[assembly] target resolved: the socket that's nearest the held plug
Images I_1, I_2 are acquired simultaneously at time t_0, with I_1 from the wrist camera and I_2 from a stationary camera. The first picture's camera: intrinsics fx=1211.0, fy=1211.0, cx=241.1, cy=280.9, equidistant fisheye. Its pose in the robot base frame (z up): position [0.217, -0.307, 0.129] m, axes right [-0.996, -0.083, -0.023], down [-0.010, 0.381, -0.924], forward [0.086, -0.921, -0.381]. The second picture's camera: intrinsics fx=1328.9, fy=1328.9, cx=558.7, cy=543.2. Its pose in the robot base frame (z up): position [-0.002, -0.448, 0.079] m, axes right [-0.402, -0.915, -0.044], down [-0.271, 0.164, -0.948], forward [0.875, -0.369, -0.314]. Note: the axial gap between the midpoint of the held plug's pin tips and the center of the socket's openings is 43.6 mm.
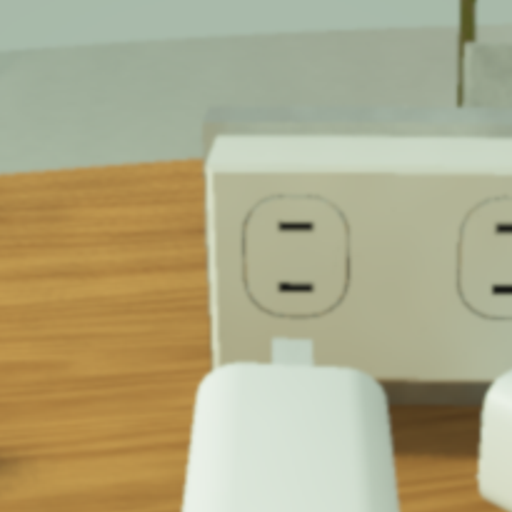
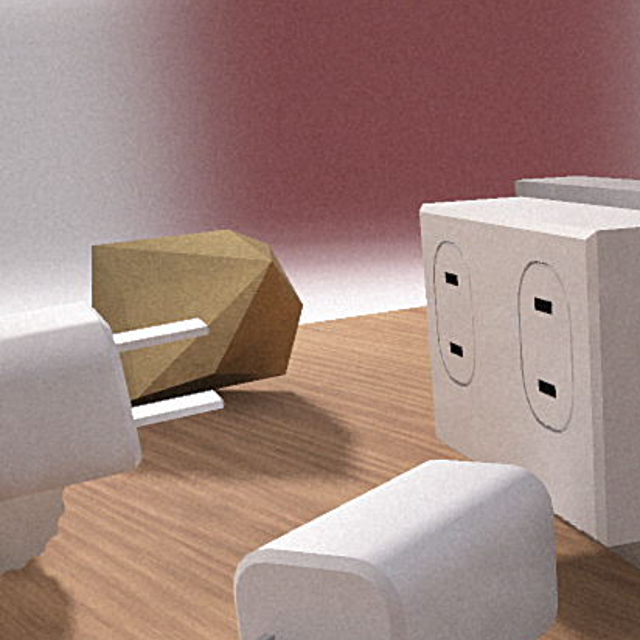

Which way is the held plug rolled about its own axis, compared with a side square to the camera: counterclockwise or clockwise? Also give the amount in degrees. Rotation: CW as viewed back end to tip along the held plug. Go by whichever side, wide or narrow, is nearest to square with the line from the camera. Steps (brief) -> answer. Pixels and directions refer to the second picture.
Across its tip, its midline runs from [204, 321] to [220, 403]
Square to the camera, that would run from [202, 321] to [223, 404]
So it's rolled about 14° clockwise
=> clockwise, 14°

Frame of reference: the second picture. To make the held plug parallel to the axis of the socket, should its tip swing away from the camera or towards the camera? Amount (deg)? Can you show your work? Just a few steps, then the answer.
If it were straight, the held plug would be seen about 82° from end-on
It's seen about 80° from end-on
Its back end leans 82 - 80 = 2° towards the camera, so its tip points away from the camera
=> towards, 2°

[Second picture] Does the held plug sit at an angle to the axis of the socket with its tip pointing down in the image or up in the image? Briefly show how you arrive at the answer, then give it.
Tip at [212, 362]
30 mm back along its center line: [27, 401]
If it were straight, that would be at [23, 384]
The difference has a component of 17.6 px down in the image
At about 6.34 px/mm, that's 17.6 / 6.34 = 2.8 mm
Its back end leans asin(2.8 / 30) = 5° that way, so its tip points up in the image
=> up

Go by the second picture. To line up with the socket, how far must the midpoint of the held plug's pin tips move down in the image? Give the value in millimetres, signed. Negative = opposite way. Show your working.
Tip at [212, 362], socket at [453, 314]
Gap along the axis ≈ 43.6 mm
Pushed straight in, it lands at [456, 335]
Its miss has a component of 20.9 px down in the image
Scale that way ≈ 5.62 px/mm
Offset = 20.9 / 5.62 = 3.7 mm
=> -3.7

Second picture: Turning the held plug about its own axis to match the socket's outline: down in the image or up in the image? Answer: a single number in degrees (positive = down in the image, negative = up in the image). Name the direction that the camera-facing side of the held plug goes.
-4
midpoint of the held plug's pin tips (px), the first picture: [290, 375]
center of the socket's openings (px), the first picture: [296, 257]
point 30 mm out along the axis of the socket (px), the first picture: [288, 320]
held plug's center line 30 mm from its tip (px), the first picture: [289, 487]
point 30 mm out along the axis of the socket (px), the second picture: [289, 332]
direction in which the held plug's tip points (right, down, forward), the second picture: [0.89, -0.26, 0.38]
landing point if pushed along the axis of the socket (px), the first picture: [300, 274]

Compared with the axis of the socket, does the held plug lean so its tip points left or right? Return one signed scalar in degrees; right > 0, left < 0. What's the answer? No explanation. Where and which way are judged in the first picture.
-3
